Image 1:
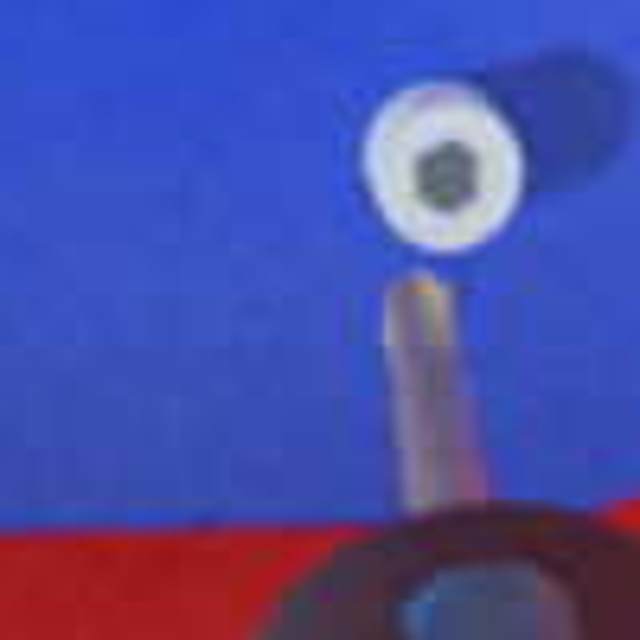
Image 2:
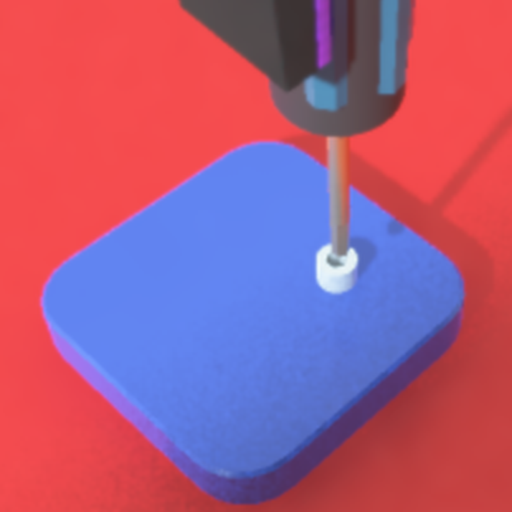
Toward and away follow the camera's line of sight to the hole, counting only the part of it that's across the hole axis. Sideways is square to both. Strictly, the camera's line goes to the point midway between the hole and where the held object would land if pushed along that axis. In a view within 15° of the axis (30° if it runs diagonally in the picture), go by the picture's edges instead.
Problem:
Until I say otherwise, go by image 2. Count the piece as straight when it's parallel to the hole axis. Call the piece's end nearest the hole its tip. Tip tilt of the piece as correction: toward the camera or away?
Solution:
As correction, the tip should be tilted 6° toward the camera.

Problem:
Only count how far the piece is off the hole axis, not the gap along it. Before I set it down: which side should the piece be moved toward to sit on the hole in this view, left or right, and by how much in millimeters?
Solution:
Left, 0.8 millimeters

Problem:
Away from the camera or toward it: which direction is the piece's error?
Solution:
Toward the camera.
